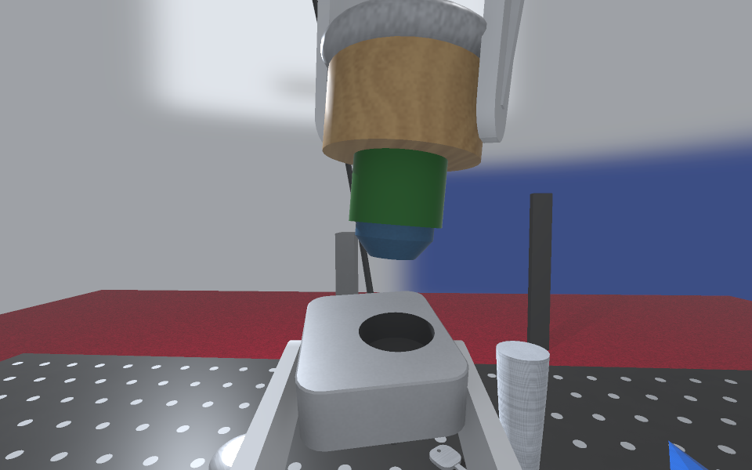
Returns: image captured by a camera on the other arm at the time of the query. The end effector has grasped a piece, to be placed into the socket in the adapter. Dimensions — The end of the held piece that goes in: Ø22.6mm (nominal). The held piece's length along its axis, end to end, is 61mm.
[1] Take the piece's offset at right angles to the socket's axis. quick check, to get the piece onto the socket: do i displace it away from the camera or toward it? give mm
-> toward the camera, 1.5 mm
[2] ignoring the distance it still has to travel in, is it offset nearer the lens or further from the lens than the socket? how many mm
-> further from the lens, 1.5 mm
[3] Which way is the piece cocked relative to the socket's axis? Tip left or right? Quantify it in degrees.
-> Left, 5°
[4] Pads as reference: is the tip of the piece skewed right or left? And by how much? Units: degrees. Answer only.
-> 0°
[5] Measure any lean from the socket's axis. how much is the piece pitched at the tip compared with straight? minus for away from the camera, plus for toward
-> +11°
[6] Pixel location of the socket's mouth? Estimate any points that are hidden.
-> (396,329)
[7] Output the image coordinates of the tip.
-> (392,256)
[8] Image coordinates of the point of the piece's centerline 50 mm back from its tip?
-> (406,82)
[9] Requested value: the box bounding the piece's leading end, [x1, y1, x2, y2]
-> [369, 253, 415, 260]
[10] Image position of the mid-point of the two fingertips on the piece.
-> (402,144)
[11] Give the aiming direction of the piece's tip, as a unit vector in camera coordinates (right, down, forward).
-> [-0.08, 1.00, 0.04]
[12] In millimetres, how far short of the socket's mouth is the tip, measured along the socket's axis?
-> 22.6 mm
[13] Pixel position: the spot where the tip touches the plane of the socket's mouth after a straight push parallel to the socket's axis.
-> (392,327)
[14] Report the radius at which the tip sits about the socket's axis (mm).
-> 1.9 mm
